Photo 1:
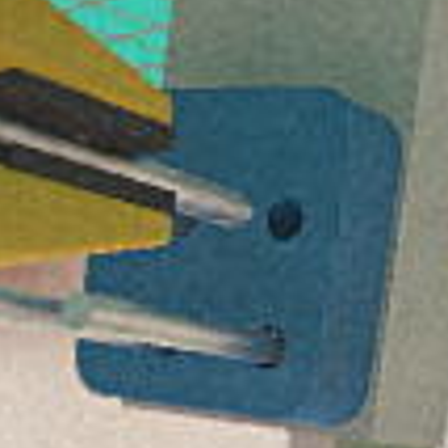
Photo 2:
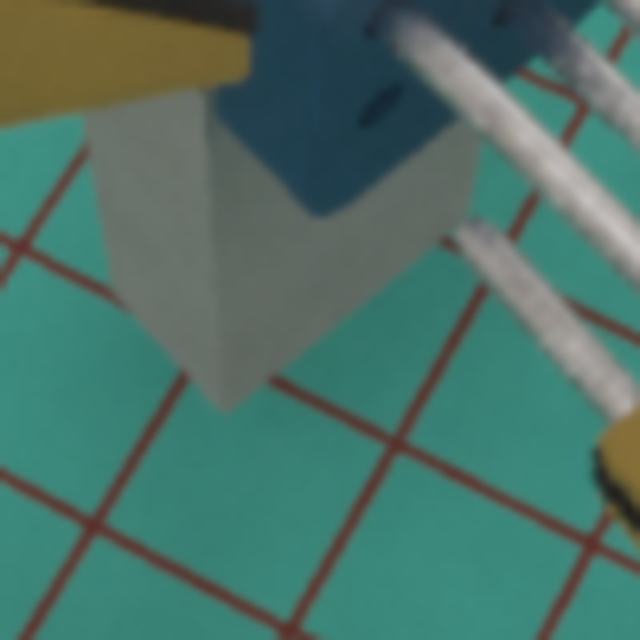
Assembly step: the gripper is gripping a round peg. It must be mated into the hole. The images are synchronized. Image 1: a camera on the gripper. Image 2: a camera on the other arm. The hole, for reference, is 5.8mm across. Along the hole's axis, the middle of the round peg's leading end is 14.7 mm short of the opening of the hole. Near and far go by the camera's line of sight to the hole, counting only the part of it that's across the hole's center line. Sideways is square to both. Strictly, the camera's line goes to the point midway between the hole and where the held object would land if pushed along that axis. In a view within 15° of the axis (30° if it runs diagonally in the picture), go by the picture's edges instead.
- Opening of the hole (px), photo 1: (285, 219)
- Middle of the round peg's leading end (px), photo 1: (242, 212)
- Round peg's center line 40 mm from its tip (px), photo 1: (45, 148)
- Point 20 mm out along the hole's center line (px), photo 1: (200, 190)
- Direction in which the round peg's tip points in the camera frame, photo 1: [0.51, 0.01, 0.86]
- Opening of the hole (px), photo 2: (381, 105)
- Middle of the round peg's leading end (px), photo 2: (465, 226)
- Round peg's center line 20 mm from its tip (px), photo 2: (610, 390)
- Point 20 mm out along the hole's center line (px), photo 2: (528, 254)
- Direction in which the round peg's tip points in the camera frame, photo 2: [-0.61, -0.73, 0.31]
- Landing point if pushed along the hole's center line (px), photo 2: (357, 116)
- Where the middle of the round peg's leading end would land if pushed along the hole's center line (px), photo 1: (302, 232)
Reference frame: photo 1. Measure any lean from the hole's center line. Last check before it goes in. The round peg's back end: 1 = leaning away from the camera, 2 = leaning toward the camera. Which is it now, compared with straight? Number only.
2
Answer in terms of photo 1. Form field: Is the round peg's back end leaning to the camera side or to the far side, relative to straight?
The back end leans 4° to the camera side.
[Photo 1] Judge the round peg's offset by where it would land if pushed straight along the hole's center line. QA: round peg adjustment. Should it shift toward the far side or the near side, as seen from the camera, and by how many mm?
Far side, 3 mm
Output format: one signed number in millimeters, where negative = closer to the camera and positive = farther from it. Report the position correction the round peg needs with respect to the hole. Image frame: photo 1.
3
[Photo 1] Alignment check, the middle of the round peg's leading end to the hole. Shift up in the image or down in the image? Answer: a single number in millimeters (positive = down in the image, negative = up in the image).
-1
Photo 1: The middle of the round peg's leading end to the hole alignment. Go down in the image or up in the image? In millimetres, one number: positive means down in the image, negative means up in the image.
-1
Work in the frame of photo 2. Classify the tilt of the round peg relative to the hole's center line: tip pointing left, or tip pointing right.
Right
